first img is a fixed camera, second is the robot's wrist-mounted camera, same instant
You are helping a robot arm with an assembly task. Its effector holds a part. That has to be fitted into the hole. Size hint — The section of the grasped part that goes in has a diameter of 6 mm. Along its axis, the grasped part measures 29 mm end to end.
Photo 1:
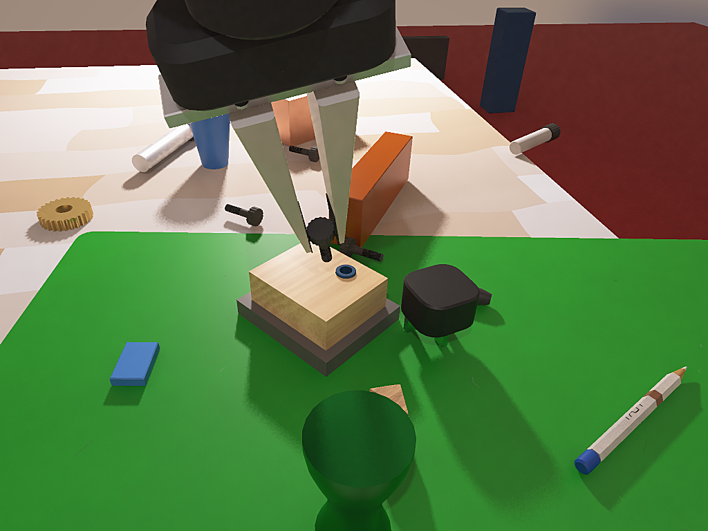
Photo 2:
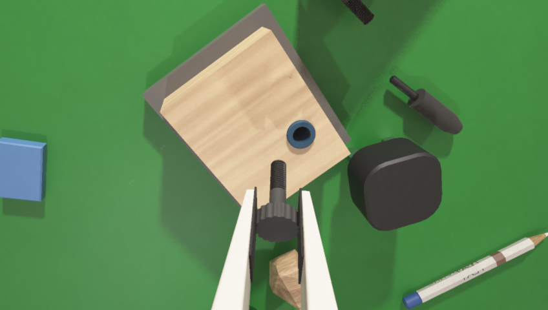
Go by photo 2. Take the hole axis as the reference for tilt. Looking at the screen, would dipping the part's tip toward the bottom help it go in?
Yes
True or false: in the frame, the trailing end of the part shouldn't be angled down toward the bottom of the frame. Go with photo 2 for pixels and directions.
True
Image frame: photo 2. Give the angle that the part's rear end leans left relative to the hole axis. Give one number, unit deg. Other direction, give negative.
12
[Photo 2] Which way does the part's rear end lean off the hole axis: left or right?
Left
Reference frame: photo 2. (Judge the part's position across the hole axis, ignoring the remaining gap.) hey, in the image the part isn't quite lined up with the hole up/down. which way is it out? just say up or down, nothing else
down
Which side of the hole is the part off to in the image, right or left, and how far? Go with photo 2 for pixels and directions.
Left, 12.6 mm
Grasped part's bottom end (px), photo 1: (327, 258)
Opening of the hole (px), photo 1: (345, 270)
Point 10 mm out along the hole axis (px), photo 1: (346, 256)
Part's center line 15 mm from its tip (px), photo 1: (323, 243)
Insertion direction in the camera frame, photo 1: [-0.04, 0.81, 0.59]
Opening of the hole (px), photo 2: (301, 135)
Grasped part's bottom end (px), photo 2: (278, 164)
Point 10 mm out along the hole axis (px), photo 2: (308, 143)
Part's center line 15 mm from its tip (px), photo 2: (277, 195)
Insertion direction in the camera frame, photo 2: [-0.18, -0.37, 0.91]
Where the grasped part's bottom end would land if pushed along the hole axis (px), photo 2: (271, 150)
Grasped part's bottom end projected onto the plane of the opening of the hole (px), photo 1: (326, 278)
